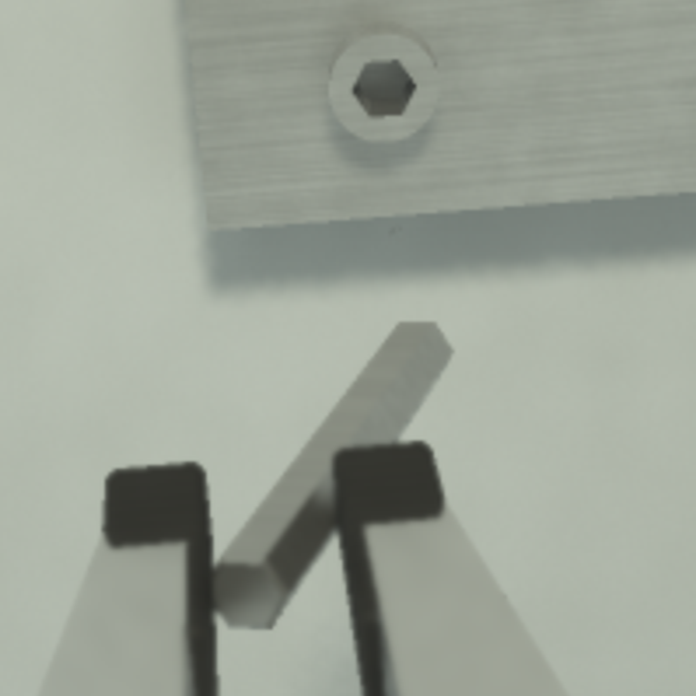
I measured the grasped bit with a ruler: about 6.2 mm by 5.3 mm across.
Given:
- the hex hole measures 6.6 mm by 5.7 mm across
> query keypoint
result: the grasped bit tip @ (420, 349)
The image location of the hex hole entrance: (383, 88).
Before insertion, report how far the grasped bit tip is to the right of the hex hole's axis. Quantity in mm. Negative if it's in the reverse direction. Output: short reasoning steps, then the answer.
Tip at (420, 349), hex hole at (383, 88)
Gap along the axis ≈ 44.5 mm
Pushed straight in, it lands at (403, 204)
Its miss has a component of 23.4 px right
Scale that way ≈ 9.81 px/mm
Offset = 23.4 / 9.81 = 2.4 mm
Answer: 2.4

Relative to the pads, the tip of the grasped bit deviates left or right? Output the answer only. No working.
right

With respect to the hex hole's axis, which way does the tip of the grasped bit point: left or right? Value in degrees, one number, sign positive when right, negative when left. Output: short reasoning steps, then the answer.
Tip at (420, 349)
50 mm back along its center line: (250, 586)
If it were straight, that would be at (448, 601)
The difference has a component of 197.5 px left
At about 14.88 px/mm, that's 197.5 / 14.88 = 13.3 mm
Its tail end leans asin(13.3 / 50) = 15° that way, so its tip points right
Answer: 15

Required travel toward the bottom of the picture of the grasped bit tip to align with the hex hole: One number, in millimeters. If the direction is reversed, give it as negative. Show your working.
Tip at (420, 349), hex hole at (383, 88)
Gap along the axis ≈ 44.5 mm
Pushed straight in, it lands at (403, 204)
Its miss has a component of 115.8 px toward the bottom of the picture
Scale that way ≈ 9.55 px/mm
Offset = 115.8 / 9.55 = 12.1 mm
Answer: -12.1

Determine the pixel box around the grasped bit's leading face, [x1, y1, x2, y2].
[387, 320, 453, 379]

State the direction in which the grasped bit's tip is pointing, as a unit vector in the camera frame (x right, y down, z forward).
[0.31, -0.36, 0.88]
